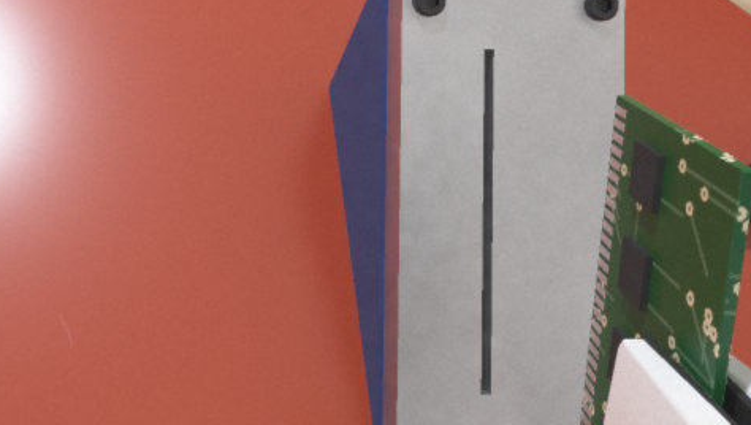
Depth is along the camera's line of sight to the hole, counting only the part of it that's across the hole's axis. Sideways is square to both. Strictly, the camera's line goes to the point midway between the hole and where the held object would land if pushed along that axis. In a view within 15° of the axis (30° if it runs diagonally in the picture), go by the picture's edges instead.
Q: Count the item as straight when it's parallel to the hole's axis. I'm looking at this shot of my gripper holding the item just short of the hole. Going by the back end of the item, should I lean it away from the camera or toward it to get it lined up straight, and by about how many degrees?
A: Away from the camera, 3°
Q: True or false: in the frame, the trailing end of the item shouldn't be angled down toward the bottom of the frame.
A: True
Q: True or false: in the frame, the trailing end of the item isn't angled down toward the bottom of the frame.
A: False
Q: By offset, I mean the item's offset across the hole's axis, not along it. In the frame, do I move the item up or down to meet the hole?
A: up
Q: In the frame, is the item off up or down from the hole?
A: down
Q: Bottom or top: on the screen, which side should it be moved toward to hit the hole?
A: top
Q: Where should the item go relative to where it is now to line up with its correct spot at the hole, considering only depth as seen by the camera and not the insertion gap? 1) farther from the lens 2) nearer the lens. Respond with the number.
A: 1
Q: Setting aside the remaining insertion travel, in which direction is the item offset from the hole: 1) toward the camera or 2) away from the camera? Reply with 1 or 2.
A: 1
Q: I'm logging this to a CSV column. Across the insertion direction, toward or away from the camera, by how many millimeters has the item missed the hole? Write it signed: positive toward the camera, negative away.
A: 1.6
